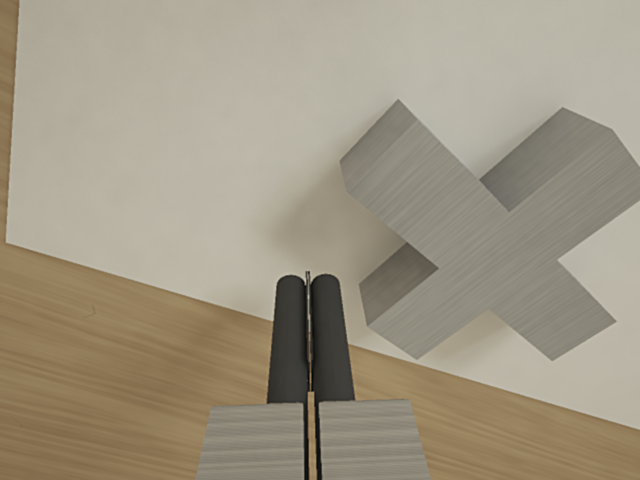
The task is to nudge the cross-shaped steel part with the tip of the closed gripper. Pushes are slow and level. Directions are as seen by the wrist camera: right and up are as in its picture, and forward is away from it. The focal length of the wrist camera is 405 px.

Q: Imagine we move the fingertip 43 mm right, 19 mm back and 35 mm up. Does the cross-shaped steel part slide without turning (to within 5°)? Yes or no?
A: No

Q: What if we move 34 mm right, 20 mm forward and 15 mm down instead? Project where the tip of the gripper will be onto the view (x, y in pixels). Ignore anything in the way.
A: [400, 318]

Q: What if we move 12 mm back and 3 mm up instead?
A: [307, 280]
